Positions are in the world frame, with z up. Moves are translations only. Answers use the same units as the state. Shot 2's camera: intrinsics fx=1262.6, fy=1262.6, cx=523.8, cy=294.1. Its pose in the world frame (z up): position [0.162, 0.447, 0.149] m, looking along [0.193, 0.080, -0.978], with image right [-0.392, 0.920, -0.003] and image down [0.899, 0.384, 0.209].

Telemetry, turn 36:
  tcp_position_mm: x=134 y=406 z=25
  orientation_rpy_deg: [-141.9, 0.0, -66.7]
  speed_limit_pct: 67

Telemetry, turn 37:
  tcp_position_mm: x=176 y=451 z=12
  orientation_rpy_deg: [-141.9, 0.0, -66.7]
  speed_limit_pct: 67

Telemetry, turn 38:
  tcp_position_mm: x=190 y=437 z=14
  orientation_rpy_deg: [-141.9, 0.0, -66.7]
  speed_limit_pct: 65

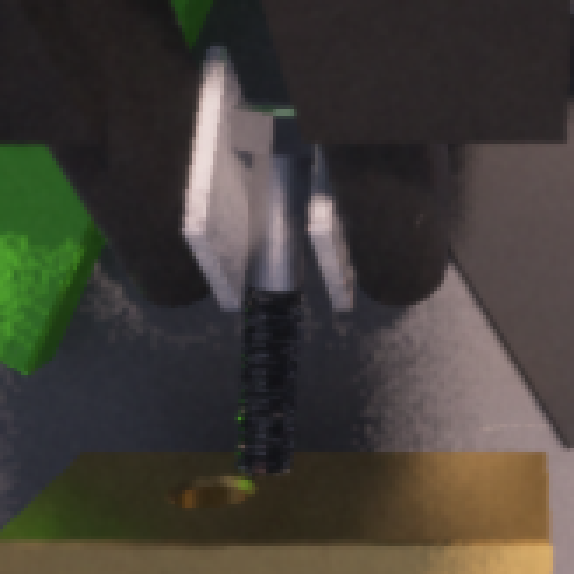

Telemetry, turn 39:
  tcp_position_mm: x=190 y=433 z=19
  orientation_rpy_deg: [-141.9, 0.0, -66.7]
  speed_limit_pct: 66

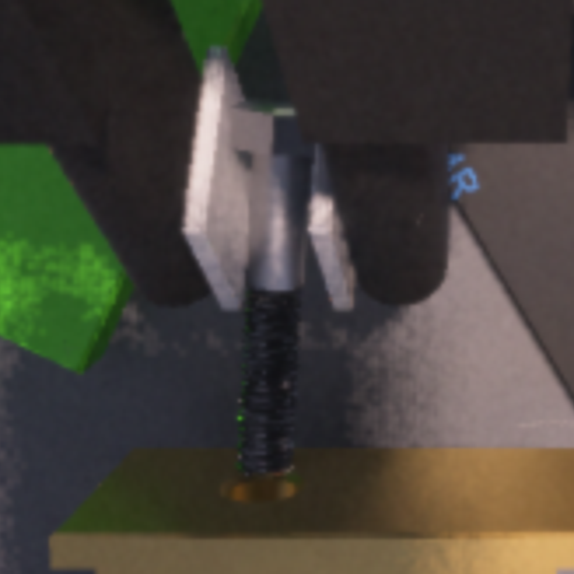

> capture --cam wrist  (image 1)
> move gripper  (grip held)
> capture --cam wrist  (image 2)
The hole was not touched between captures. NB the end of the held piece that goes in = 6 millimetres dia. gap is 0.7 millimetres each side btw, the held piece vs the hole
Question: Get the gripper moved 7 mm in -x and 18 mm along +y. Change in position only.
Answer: x=-7 y=18 z=0
